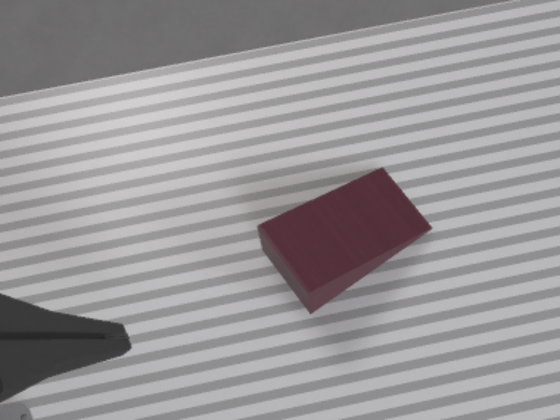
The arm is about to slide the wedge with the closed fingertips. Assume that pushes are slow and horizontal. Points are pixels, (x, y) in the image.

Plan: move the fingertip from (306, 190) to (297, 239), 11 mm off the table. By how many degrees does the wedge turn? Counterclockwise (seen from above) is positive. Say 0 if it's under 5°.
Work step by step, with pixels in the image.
In the image, it goes mostly down.
The center of mass is at (329, 243).
The push's line passes left of the center of mass.
Pushing down, left of the center of mass, turns it counterclockwise.
Answer: 19
